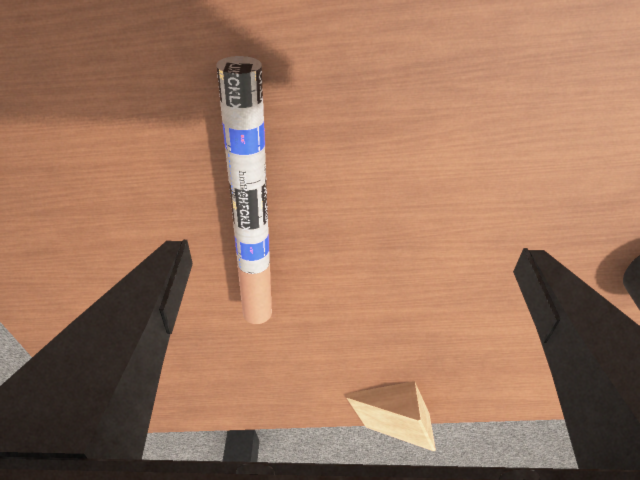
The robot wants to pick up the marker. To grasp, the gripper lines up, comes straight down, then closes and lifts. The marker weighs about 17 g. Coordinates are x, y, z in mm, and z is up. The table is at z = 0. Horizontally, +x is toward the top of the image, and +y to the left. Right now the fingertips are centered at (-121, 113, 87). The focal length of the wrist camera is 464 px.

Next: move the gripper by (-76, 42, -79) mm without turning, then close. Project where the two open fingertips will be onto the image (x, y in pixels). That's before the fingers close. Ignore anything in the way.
(169, 251) and (340, 255)

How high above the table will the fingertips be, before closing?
8 mm

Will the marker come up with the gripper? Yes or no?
Yes

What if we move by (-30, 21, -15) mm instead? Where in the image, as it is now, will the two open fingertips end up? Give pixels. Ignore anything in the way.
(152, 283) and (411, 290)

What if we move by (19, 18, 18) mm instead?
(64, 245) and (485, 255)

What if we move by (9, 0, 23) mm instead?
(158, 296) and (562, 306)

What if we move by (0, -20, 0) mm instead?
(268, 252) and (595, 260)

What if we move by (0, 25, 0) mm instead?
(94, 250) and (421, 258)

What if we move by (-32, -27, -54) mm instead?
(306, 215) and (522, 221)

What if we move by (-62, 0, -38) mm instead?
(239, 297) and (445, 302)
